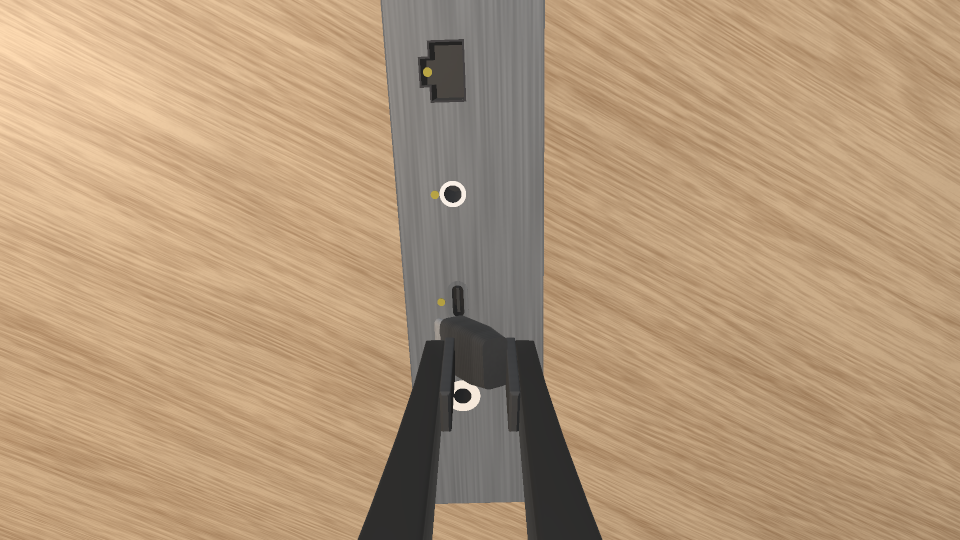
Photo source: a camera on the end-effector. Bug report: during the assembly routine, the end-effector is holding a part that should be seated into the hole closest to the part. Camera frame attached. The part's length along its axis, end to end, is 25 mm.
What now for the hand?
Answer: Swing the part's back end 30° left and 15° farther from the camera, pivoting on its tip. Move the part 3.5 mm right and 5.0 mm closer to the camera. Then slide it straight in.

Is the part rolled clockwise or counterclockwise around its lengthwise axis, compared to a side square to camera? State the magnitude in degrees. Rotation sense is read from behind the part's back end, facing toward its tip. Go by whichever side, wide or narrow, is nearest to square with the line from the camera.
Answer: 34° counterclockwise

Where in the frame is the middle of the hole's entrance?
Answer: (458, 301)

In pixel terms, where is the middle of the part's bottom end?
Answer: (439, 334)

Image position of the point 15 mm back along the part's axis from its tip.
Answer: (471, 350)

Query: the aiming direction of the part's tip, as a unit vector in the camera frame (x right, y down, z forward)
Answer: [-0.52, -0.14, 0.84]

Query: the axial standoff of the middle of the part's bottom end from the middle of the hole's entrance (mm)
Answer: 10.3

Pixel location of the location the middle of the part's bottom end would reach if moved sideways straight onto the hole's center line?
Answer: (456, 317)

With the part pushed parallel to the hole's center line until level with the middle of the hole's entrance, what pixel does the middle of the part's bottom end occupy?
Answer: (442, 317)
